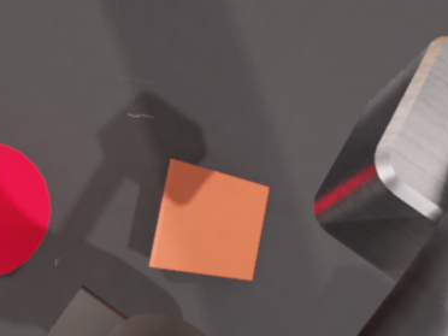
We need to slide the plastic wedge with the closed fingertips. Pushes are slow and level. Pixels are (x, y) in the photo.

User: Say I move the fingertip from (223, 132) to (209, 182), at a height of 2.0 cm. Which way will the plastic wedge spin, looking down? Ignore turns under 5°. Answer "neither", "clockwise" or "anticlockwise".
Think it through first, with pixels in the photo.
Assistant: In the photo, it goes mostly down.
The center of mass is at (198, 220).
The push's line passes through the center of mass.
Pushing down, through the center of mass, slides it with almost no turn.
Answer: neither
